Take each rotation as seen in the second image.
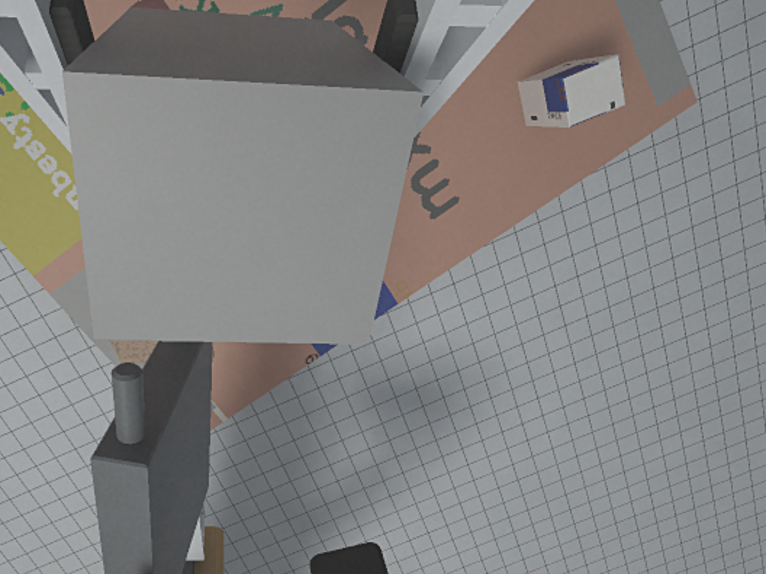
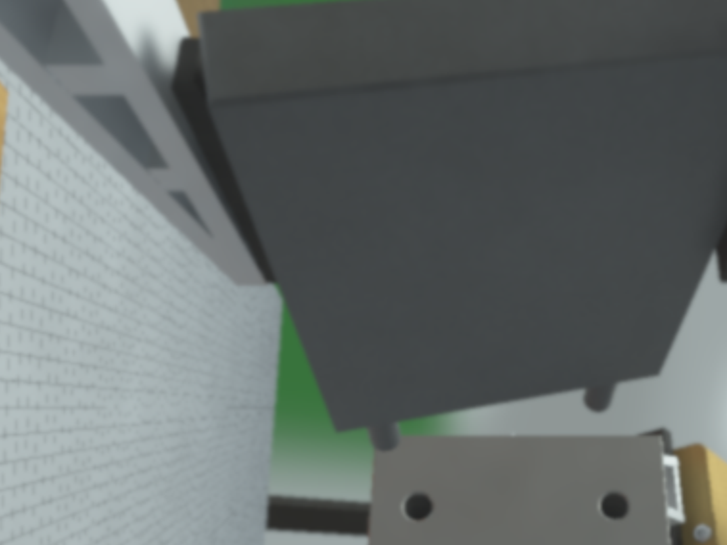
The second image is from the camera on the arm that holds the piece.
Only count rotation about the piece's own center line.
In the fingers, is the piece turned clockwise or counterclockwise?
counterclockwise
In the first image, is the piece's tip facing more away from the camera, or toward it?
toward
